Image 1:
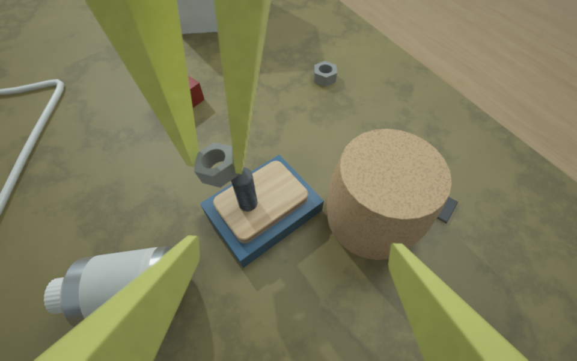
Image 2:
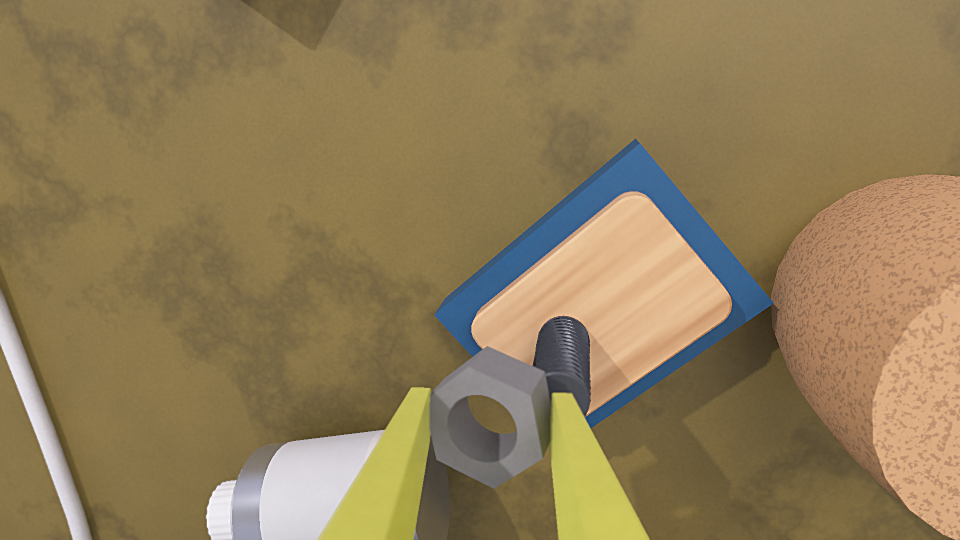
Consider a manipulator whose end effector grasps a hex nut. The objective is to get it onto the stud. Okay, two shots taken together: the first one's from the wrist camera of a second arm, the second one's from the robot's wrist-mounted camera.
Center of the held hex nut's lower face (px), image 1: (220, 170)
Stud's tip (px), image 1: (241, 175)
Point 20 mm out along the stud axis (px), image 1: (235, 151)
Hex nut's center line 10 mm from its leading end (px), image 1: (213, 158)
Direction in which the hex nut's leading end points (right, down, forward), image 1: [0.17, 0.57, 0.80]
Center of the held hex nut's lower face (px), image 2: (499, 402)
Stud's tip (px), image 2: (558, 401)
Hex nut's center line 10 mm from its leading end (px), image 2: (482, 428)
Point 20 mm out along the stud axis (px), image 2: (552, 463)
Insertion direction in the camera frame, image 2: [0.16, -0.28, 0.95]
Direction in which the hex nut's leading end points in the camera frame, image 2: [0.32, -0.24, 0.92]
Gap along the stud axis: 3 mm
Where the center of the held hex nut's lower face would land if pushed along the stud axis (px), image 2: (501, 395)
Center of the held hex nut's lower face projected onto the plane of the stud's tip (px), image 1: (221, 173)
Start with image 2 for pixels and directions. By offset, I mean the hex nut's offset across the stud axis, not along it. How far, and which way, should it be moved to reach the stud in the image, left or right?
10 mm right
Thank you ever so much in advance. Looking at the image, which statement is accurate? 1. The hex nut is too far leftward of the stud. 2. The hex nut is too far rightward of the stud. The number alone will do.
1
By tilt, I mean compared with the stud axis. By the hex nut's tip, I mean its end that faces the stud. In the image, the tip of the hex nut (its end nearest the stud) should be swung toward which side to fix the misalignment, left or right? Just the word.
left
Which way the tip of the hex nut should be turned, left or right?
It should be turned to the left.
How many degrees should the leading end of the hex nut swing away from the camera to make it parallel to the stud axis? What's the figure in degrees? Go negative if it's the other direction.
-0.3
